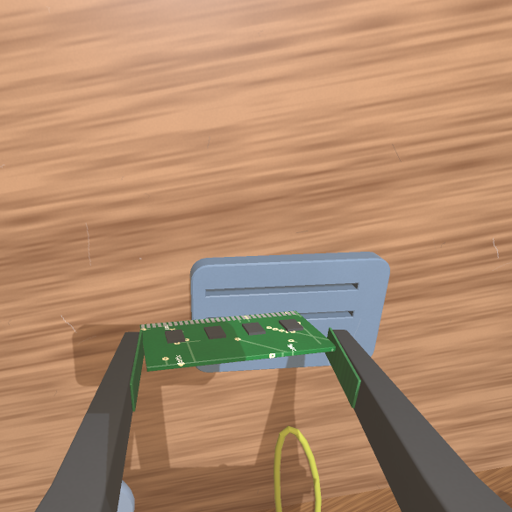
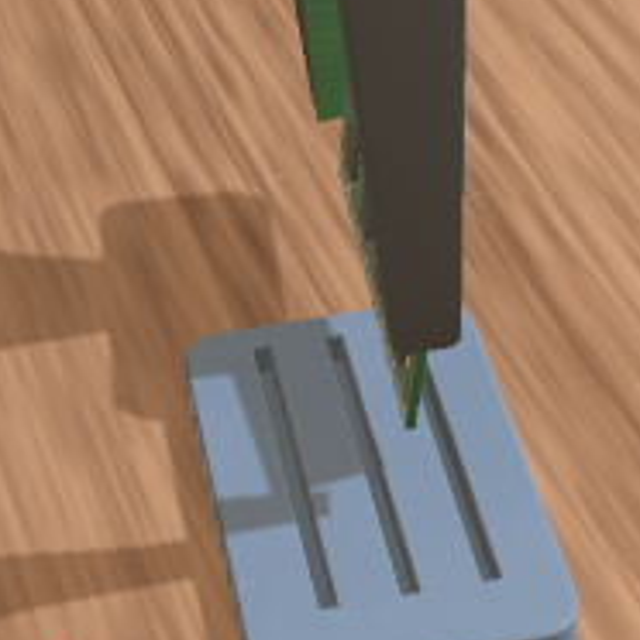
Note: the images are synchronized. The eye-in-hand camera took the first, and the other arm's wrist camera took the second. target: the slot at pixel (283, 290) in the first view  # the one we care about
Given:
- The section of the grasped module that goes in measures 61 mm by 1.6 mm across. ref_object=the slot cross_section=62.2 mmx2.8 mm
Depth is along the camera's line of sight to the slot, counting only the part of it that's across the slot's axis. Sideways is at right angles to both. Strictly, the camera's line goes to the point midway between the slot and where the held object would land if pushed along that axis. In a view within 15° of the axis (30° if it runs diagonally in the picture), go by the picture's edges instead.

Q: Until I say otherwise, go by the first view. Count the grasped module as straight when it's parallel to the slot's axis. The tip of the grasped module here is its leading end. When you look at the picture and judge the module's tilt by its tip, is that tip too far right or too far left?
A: The tip is too far left.

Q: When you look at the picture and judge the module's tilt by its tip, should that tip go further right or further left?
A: The tip should go further right.

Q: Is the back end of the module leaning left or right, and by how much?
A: Right, 9°

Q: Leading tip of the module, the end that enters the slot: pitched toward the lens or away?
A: Away

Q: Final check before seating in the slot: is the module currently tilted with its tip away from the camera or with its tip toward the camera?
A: It is tilted with its tip 2° away from the camera.

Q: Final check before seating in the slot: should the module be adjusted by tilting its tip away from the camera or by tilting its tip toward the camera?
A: It should be adjusted by tilting its tip 2° toward the camera.

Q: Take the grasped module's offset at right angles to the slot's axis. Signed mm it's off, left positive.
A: 26.8 mm
